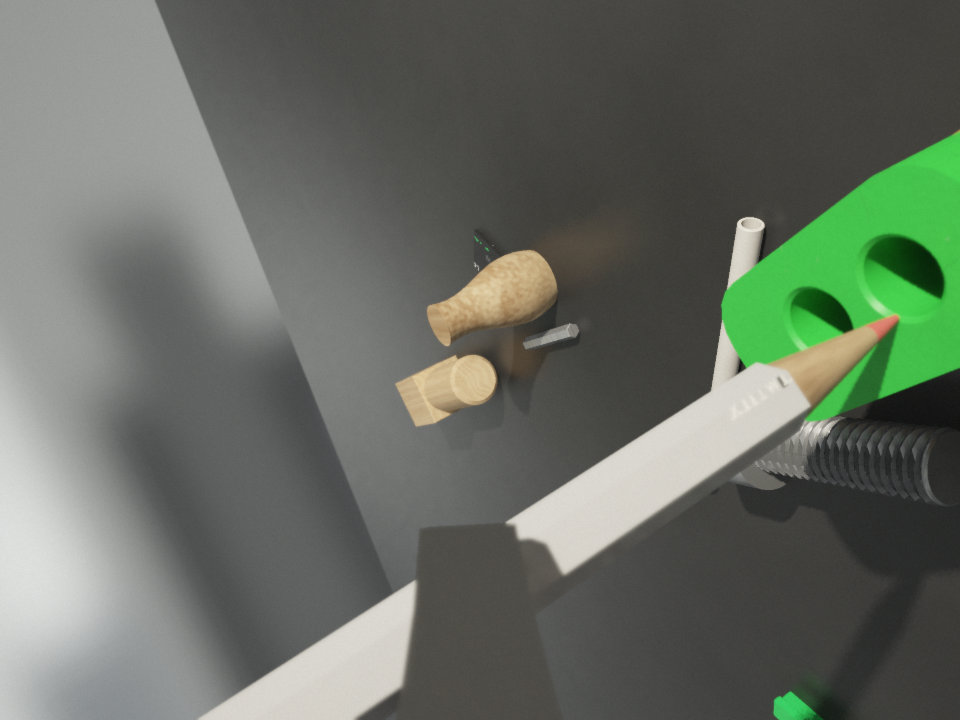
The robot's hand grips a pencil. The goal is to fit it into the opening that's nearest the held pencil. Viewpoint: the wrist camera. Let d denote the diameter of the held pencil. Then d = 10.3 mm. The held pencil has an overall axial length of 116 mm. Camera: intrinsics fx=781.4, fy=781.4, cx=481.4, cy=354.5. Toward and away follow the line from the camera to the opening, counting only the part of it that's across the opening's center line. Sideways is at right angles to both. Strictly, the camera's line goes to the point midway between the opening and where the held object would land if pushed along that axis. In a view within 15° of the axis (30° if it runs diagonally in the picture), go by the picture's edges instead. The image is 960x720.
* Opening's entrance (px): x=898, y=279
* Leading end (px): x=896, y=317
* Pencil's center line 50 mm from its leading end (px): x=619, y=501
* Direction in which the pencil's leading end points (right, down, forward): [0.83, -0.46, 0.32]
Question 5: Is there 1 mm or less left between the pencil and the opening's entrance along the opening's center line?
Yes
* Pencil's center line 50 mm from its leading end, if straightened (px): x=623, y=489
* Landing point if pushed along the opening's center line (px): x=896, y=317
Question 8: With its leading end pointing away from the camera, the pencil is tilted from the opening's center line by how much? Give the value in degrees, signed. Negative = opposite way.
-3
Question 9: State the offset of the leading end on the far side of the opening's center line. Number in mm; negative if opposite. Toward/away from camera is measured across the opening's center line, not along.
4
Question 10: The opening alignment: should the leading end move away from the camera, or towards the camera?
Towards
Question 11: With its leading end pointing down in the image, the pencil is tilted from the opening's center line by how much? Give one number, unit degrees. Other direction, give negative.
-1
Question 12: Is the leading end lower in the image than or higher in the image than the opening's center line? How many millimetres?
Lower, 4 mm
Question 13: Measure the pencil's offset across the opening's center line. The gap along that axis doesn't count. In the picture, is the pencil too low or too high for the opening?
It's too low in the picture.
